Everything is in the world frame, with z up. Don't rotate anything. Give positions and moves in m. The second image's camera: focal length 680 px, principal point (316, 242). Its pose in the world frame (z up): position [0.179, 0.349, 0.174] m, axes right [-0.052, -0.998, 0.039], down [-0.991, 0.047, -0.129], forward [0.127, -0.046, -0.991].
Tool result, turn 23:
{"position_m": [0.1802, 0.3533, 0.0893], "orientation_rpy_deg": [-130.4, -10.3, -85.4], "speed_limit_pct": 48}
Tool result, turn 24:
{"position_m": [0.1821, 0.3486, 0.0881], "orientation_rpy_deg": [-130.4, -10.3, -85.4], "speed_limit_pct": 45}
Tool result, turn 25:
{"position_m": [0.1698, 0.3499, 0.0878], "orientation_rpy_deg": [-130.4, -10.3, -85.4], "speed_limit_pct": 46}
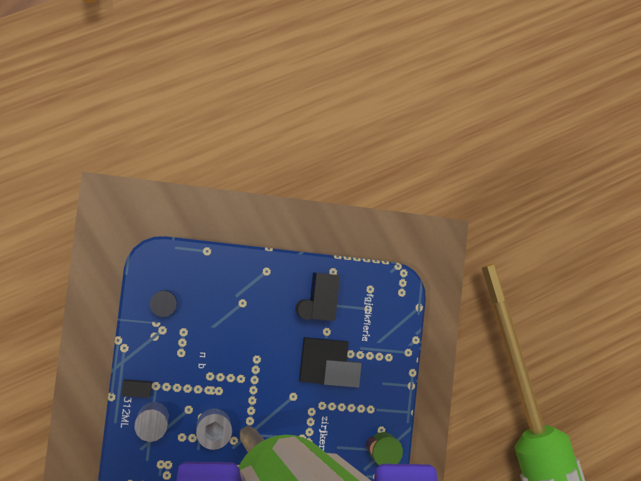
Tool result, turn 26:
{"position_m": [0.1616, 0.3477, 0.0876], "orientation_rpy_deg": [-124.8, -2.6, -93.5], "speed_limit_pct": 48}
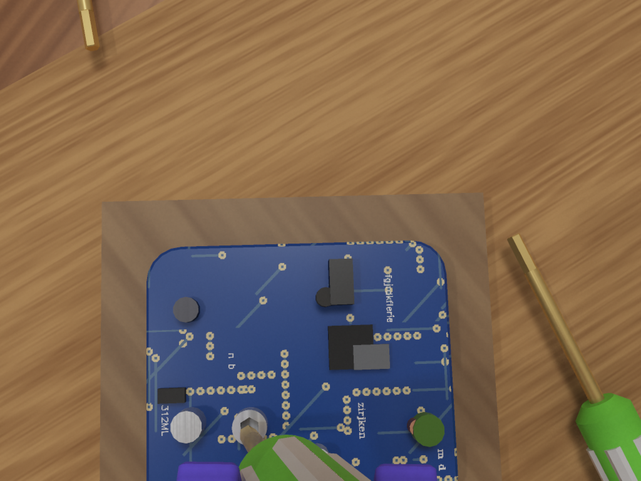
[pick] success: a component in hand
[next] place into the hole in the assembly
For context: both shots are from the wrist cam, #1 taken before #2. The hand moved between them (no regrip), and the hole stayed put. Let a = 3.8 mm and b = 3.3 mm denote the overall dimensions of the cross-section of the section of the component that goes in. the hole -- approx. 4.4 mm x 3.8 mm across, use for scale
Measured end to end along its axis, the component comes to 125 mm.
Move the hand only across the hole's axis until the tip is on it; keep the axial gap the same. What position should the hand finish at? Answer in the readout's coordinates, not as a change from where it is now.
[0.1625, 0.3475, 0.0876]

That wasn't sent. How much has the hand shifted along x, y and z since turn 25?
[-0.0082, -0.0022, -0.0002]

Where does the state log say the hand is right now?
[0.1616, 0.3477, 0.0876]

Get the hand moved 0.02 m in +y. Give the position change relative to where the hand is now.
[0.0000, 0.0200, 0.0000]
